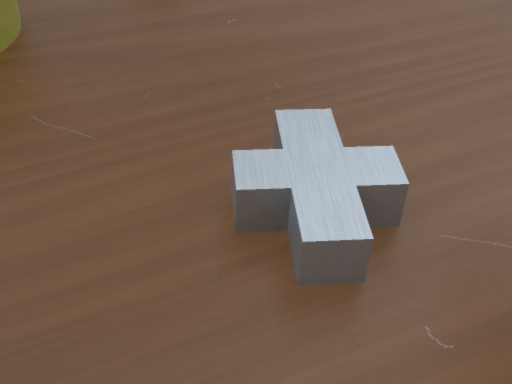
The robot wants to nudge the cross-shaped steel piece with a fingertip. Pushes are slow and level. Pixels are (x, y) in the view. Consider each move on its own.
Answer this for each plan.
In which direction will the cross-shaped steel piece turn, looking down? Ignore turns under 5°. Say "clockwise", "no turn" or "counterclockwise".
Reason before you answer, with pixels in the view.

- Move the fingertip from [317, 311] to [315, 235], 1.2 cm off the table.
Center of mass: [315, 188]
Looking along the push, its line passes 0.1 cm left of the center of mass.
That leaves almost no lever to turn it.
Answer: no turn

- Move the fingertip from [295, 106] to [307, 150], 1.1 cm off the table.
Center of mass: [315, 188]
The line of the push goes through the center of mass.
That leaves almost no lever to turn it.
Answer: no turn

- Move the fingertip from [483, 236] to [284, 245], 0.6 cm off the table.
Center of mass: [315, 188]
Looking along the push, its line passes 2.4 cm left of the center of mass.
Pushing on the left turns it clockwise.
Answer: clockwise

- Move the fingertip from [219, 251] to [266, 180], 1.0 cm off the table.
Center of mass: [315, 188]
Looking along the push, its line passes 1.9 cm left of the center of mass.
Pushing on the left turns it clockwise.
Answer: clockwise

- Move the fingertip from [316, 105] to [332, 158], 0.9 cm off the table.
Center of mass: [315, 188]
Looking along the push, its line passes 1.0 cm left of the center of mass.
Pushing on the left turns it clockwise.
Answer: clockwise

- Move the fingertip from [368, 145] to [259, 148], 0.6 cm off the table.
Center of mass: [315, 188]
Looking along the push, its line passes 3.3 cm right of the center of mass.
Pushing on the right turns it counterclockwise.
Answer: counterclockwise
